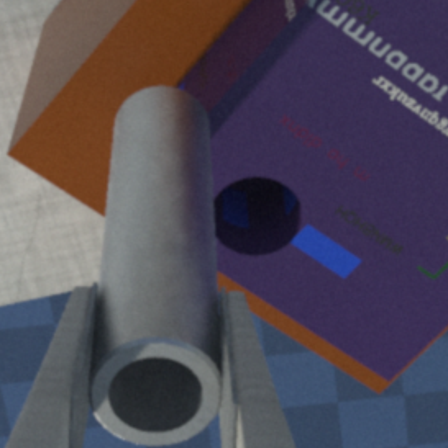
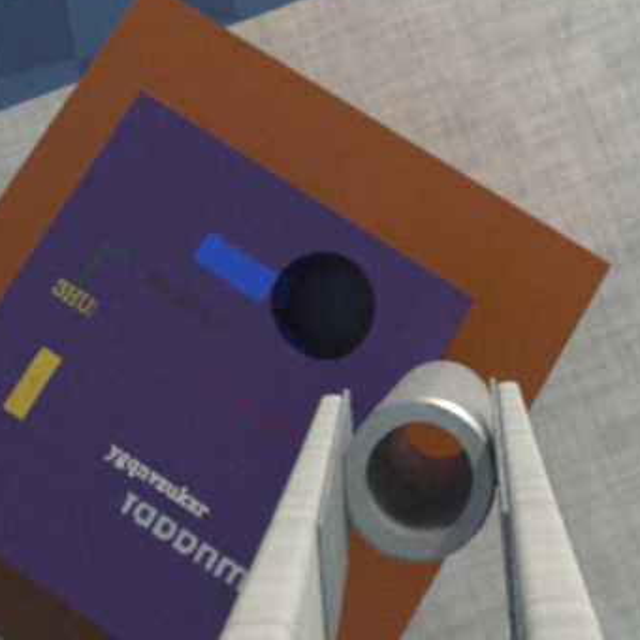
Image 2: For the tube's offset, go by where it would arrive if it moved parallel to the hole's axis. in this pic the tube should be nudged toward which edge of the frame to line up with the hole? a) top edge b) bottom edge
a
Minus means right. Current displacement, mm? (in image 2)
-20 mm
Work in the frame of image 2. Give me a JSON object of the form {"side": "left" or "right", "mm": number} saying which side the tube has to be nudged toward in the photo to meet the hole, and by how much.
{"side": "left", "mm": 20}
